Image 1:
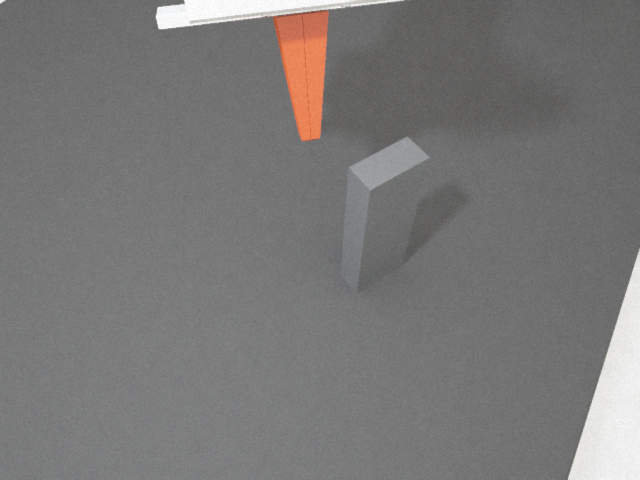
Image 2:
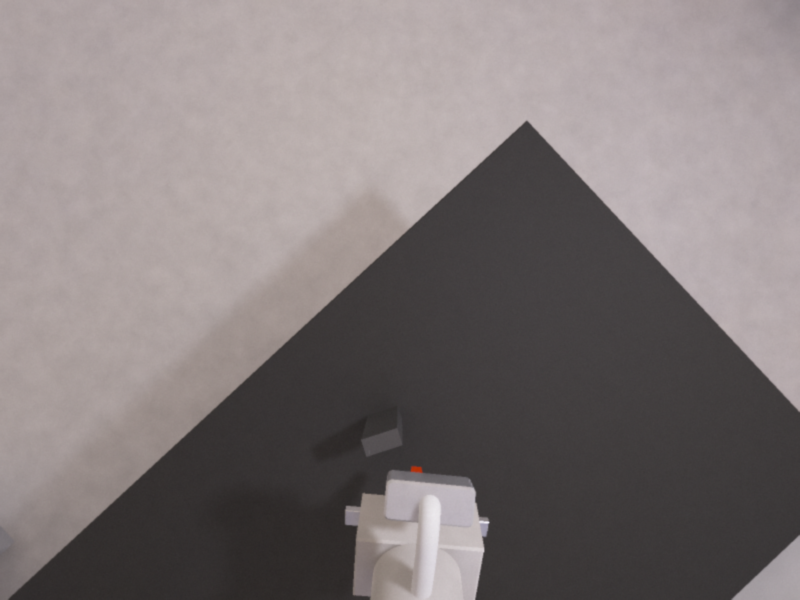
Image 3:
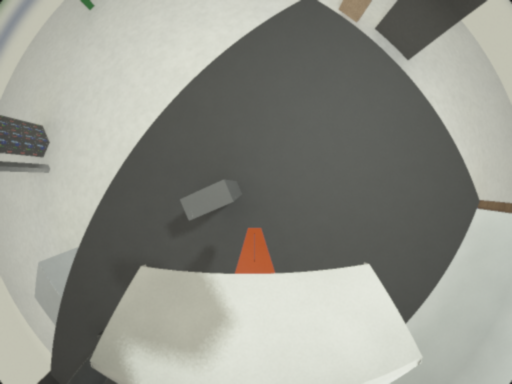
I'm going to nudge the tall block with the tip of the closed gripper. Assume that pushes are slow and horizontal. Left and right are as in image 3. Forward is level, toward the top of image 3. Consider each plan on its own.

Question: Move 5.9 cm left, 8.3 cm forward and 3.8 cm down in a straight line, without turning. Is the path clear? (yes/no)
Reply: no

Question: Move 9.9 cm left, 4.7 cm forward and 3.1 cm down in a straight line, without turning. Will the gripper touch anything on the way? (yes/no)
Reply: yes

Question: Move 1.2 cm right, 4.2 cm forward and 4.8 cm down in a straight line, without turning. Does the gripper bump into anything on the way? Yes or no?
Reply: No
